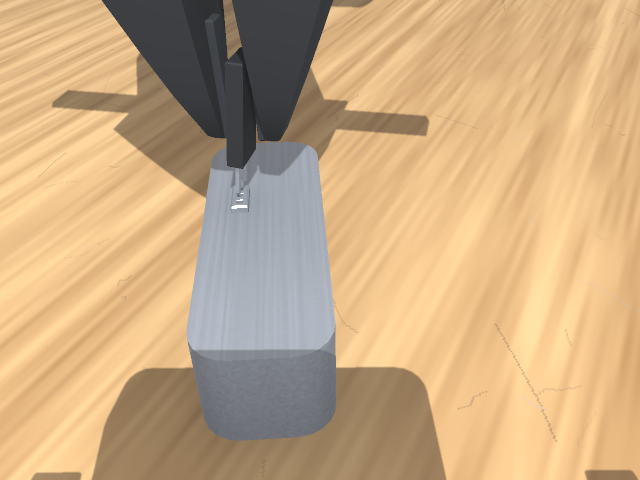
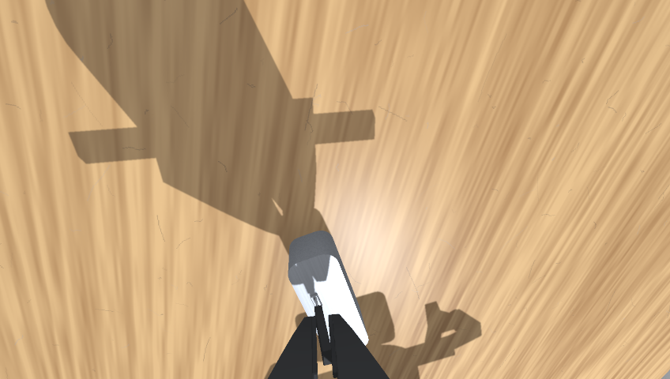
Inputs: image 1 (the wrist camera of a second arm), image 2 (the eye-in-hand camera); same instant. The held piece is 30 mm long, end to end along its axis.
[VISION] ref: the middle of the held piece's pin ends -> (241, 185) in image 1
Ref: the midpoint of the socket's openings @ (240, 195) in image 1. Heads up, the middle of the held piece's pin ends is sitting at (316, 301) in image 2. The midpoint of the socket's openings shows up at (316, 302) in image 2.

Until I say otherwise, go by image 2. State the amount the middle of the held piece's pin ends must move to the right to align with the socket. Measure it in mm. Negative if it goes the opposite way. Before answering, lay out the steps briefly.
Tip at (316, 301), socket at (316, 302)
Gap along the axis ≈ 1.1 mm
Pushed straight in, it lands at (315, 299)
Its miss has a component of 0.2 px to the left
Scale that way ≈ 1.98 px/mm
Offset = 0.2 / 1.98 = 0.1 mm
Answer: 0.1
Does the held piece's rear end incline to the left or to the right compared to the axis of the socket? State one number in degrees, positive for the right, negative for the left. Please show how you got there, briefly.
Tip at (316, 301)
20 mm back along its center line: (323, 336)
If it were straight, that would be at (319, 337)
The difference has a component of 4.1 px to the right
At about 2.33 px/mm, that's 4.1 / 2.33 = 1.8 mm
Its rear end leans asin(1.8 / 20) = 5° that way, so its tip points to the left
Answer: 5
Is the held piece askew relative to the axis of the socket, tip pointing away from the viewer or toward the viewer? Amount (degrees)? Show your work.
If it were straight, the held piece would be seen about 46° from end-on
It's seen about 45° from end-on
Its rear end leans 46 - 45 = 1° toward the viewer, so its tip points away from the viewer
Answer: away, 1°
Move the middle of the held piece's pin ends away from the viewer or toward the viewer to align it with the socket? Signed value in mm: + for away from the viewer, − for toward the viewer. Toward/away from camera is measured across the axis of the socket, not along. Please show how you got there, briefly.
Image 2: tip at (316, 301), socket at (316, 302)
Image 1: tip at (241, 185), socket at (240, 195)
Let g be the gap along the axis, d the offset away from image 2's camera, and s the offset to the right in image 2
s ≈ -0.1 mm
In image 2 it looks -0.5 mm out along the axis: 0.72 g + 0.69 d = -0.5
In image 1 it looks 1.9 mm out along the axis: 0.84 g - 0.51 d - 0.2 s = 1.9
Solving: g = 1.1 mm, d = -1.9 mm
Answer: 1.9
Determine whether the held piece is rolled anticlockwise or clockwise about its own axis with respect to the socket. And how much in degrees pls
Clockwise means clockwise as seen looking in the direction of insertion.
clockwise, 17°
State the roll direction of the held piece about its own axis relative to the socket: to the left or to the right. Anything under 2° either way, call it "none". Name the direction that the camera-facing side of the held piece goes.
right
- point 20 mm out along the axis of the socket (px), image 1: (230, 111)
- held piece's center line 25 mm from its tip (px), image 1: (241, 78)
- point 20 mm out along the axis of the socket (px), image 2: (319, 338)
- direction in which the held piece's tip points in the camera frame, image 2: [-0.21, -0.33, 0.92]
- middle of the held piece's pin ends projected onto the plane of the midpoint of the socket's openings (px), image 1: (242, 190)
